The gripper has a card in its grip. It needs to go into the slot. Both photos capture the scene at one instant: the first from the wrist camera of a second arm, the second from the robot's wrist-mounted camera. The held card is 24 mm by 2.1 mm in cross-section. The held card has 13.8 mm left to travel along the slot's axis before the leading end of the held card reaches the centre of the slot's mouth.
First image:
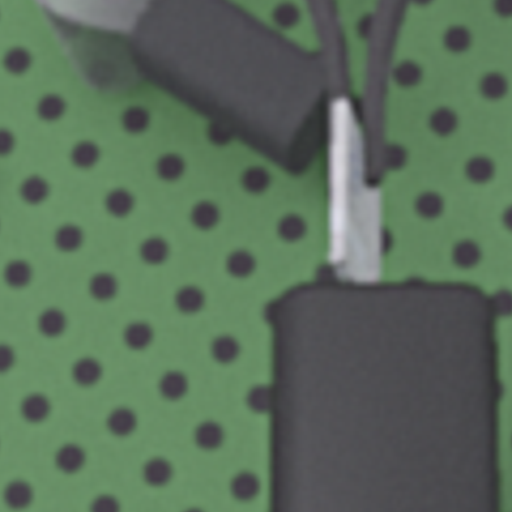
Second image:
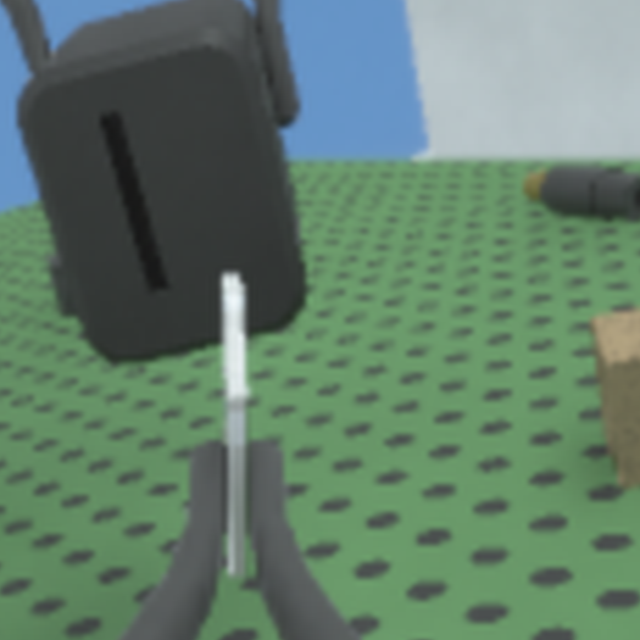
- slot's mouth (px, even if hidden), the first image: [408, 329]
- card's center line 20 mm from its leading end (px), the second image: [235, 437]
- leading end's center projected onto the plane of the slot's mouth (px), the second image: [233, 326]
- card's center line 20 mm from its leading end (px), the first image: [357, 200]
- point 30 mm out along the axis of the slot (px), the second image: [115, 266]
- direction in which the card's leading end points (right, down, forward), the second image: [-0.02, -0.54, 0.84]
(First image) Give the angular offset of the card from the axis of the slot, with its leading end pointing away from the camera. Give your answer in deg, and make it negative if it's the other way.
-7.6
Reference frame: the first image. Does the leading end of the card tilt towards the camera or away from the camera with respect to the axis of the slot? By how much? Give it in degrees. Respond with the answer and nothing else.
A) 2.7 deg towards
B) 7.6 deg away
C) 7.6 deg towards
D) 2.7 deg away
C
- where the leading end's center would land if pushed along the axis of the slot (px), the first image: [356, 372]
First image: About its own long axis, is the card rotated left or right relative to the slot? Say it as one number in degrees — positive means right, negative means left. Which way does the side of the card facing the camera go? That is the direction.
-13.7
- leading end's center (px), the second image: [232, 359]
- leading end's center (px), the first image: [356, 297]
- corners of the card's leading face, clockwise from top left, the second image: [223, 275], [240, 275], [241, 438], [225, 438]
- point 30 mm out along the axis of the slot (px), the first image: [407, 151]
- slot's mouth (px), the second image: [134, 204]
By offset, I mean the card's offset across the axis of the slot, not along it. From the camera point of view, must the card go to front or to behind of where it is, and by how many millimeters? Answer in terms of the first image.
To front, 20.0 mm
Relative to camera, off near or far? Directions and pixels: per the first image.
Far
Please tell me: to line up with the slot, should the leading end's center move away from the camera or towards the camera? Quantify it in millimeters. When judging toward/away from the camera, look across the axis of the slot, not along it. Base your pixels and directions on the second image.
14.9 mm towards
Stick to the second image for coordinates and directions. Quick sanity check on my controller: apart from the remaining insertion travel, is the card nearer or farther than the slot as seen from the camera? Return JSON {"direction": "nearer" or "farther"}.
{"direction": "farther"}
